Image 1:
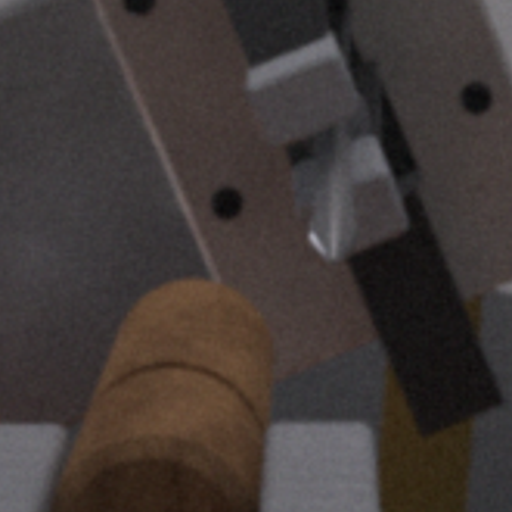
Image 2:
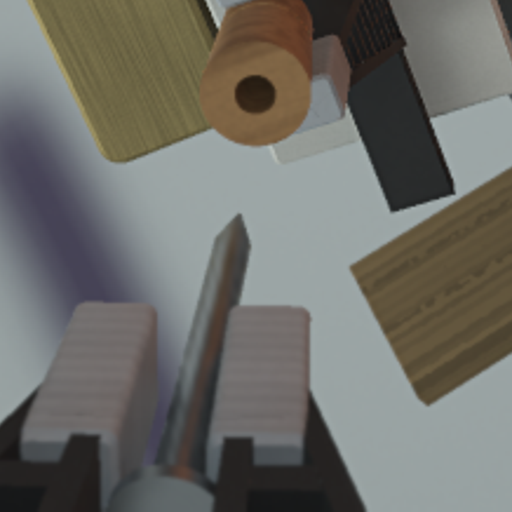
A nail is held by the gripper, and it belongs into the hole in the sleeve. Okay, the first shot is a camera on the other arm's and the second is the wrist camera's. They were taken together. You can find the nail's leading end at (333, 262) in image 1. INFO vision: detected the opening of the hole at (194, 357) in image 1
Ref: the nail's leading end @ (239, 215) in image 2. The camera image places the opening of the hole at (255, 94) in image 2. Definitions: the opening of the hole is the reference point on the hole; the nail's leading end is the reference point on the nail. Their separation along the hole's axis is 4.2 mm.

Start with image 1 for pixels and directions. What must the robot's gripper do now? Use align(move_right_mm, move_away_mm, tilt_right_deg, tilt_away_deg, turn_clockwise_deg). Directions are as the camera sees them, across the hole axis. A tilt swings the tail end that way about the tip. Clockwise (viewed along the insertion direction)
align(-10.0, 6.9, -1, 3, 0)
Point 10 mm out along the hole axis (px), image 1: (206, 305)
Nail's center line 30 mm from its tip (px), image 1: (333, 144)
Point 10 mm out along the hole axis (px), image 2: (248, 133)
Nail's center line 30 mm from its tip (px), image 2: (188, 432)
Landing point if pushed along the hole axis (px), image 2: (242, 196)
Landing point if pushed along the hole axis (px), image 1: (334, 282)
